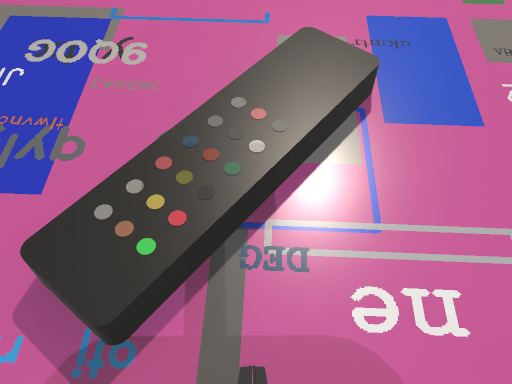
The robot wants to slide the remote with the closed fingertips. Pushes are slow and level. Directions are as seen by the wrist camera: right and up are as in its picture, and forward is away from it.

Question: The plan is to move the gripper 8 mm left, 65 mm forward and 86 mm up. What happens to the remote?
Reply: It slides along with almost no turn.

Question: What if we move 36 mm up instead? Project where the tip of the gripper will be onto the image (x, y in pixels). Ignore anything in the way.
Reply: (252, 263)

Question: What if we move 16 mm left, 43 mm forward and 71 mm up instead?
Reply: (215, 166)

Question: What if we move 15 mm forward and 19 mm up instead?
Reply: (252, 304)

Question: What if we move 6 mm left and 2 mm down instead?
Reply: (233, 378)
